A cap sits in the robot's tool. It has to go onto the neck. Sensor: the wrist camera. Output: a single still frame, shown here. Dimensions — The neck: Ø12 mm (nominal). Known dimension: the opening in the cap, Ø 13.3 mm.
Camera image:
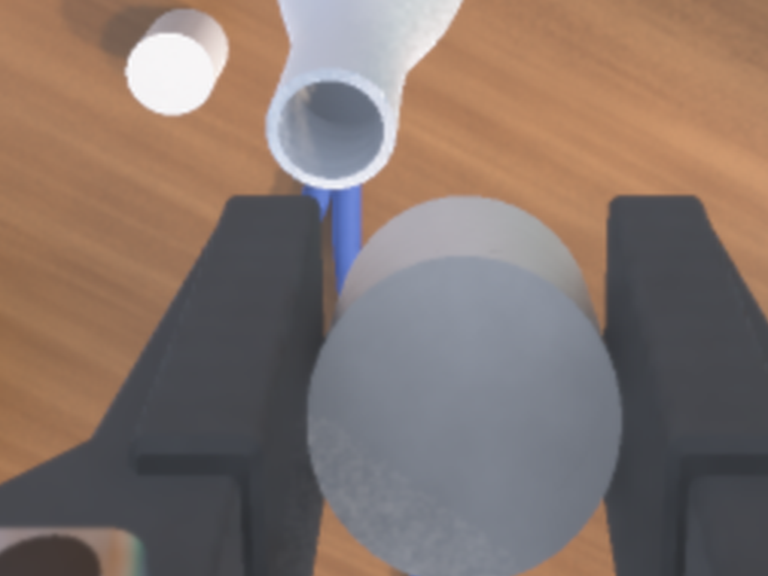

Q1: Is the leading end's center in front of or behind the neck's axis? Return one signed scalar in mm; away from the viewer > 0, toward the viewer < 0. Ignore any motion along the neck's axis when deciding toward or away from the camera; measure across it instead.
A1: -2.4
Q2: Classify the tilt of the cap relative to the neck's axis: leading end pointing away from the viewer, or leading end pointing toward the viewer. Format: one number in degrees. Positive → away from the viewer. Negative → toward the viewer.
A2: 16
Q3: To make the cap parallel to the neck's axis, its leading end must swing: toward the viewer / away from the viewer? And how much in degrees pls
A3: 16° toward
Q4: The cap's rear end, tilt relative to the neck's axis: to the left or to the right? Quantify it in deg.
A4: 2° left
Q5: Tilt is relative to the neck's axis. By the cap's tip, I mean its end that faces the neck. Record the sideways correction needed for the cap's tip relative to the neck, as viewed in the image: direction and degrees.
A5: Left, 2°
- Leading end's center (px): [464, 326]
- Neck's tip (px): [330, 130]
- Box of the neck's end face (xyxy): [265, 69, 395, 189]
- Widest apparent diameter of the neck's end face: 131 px
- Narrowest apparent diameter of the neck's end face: 120 px
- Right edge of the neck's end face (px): [395, 138]
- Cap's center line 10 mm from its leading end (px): [464, 390]
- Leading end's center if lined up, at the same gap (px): [278, 337]
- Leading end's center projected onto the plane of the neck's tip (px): [464, 122]
